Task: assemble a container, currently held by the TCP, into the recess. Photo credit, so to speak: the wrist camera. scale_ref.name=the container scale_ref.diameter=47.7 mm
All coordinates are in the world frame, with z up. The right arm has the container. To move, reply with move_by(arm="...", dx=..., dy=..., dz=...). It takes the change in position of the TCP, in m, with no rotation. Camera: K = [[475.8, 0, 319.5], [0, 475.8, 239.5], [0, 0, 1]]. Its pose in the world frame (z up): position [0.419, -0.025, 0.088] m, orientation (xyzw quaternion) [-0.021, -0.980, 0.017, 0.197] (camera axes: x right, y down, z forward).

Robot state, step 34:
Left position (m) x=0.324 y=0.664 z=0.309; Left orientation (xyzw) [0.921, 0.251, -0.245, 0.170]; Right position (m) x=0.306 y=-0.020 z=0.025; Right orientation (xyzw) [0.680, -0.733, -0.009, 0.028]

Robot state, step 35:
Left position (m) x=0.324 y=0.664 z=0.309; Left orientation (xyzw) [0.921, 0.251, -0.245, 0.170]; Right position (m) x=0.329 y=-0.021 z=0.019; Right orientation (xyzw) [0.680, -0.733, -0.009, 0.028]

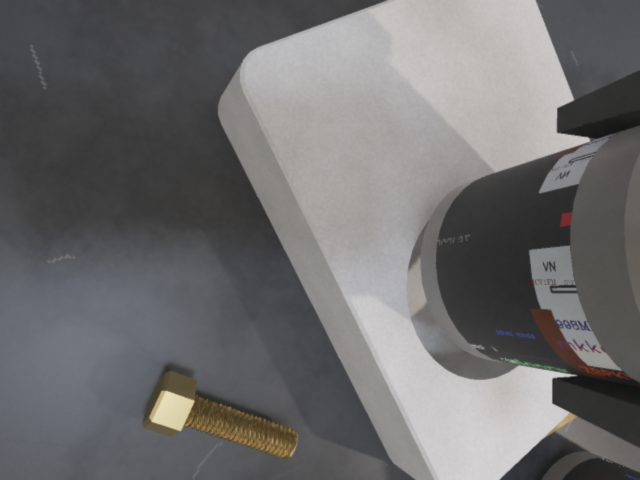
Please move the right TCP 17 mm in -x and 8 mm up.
move_by(arm="right", dx=-0.017, dy=0.000, dz=0.008)

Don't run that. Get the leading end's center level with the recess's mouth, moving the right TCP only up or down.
move_by(arm="right", dx=0.000, dy=0.000, dz=-0.002)

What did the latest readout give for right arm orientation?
[0.680, -0.733, -0.009, 0.028]
